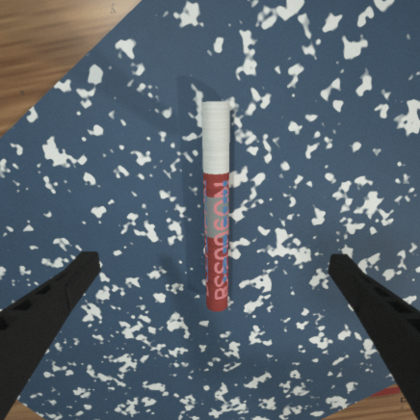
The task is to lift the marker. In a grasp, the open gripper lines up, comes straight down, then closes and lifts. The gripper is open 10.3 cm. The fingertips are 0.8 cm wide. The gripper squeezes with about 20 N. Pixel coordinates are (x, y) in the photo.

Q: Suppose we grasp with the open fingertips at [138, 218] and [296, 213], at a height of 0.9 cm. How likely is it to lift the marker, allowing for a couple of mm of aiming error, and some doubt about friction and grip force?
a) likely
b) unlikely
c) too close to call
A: a
